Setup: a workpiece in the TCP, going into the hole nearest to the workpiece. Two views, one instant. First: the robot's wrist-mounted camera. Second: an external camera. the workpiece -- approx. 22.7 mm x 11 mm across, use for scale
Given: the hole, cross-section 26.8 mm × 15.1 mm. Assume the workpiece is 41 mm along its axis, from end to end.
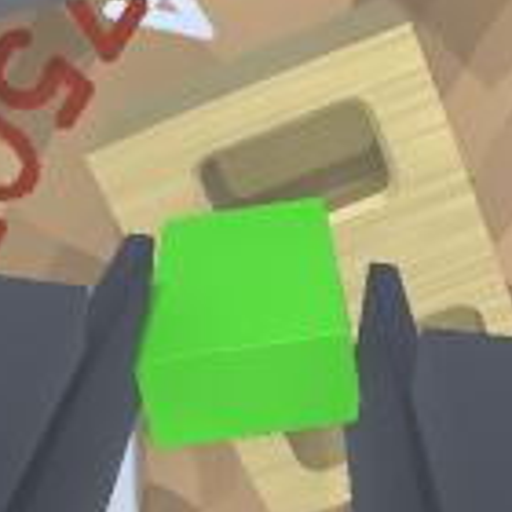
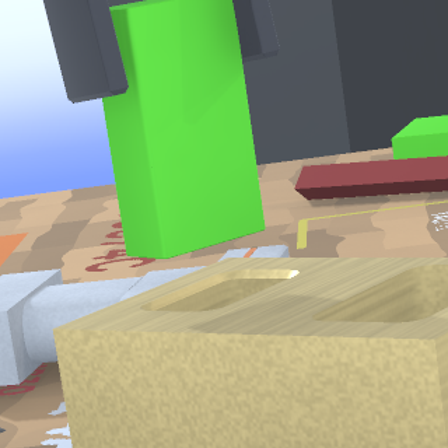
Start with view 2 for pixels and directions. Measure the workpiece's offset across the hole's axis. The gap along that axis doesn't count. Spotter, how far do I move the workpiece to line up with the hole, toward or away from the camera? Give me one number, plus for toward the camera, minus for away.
-8.7 mm

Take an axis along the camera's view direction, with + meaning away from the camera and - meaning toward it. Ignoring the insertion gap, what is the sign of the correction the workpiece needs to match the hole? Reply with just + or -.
+

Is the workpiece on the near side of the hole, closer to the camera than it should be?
Yes

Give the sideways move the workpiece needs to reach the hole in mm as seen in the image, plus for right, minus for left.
+3.0 mm

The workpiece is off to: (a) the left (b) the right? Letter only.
a
